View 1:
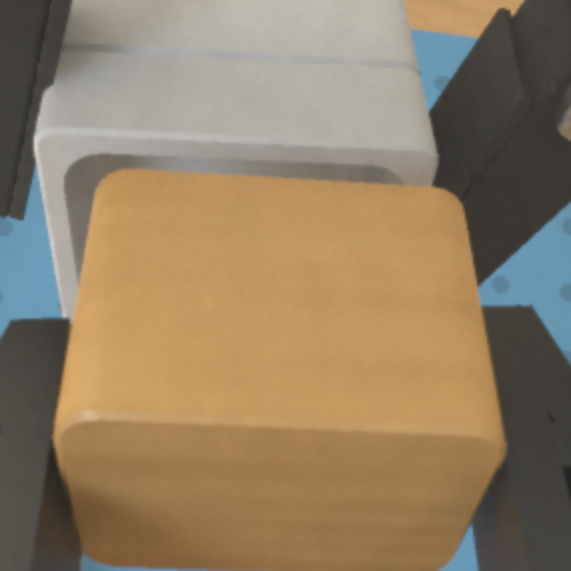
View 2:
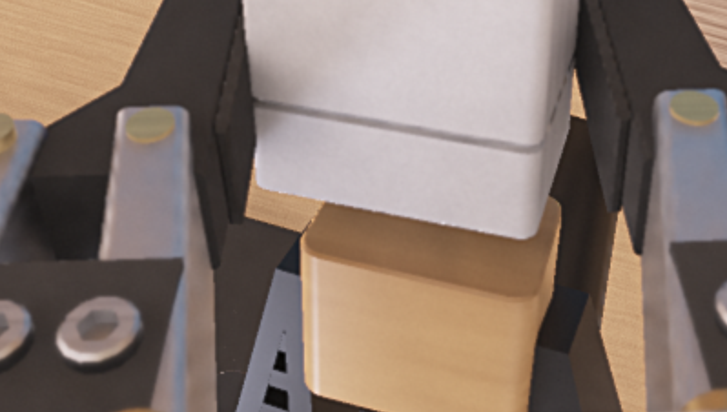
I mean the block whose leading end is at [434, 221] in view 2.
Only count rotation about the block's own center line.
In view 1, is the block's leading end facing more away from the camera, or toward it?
away
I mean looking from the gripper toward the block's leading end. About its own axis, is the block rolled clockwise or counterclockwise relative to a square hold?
clockwise
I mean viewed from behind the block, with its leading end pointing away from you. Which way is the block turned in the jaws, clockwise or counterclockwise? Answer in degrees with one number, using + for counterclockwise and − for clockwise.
-5
